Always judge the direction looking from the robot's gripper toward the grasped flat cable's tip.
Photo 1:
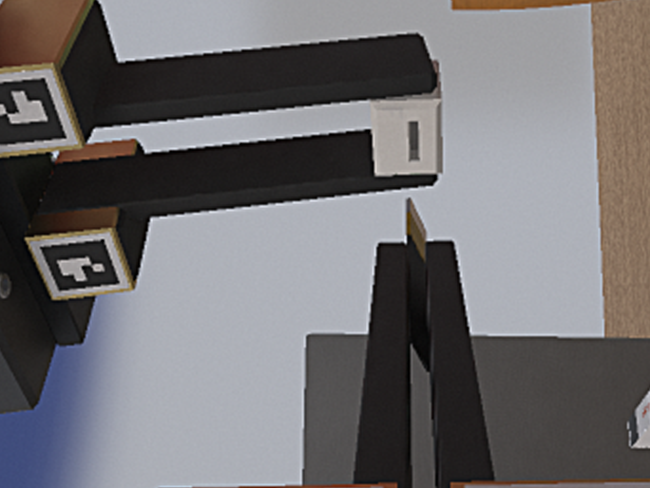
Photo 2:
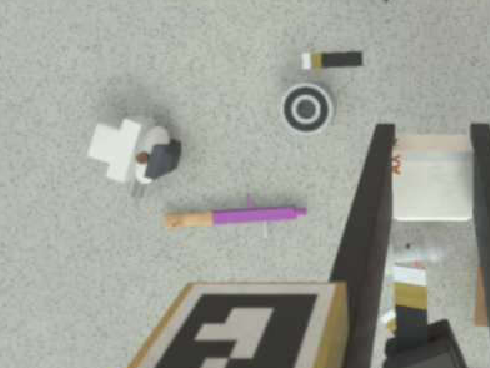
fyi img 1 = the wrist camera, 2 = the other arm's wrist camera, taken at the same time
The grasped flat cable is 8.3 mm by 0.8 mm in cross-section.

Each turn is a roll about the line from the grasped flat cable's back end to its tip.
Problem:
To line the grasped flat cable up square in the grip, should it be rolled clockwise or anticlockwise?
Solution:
clockwise
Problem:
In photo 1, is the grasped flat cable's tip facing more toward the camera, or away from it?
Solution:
away
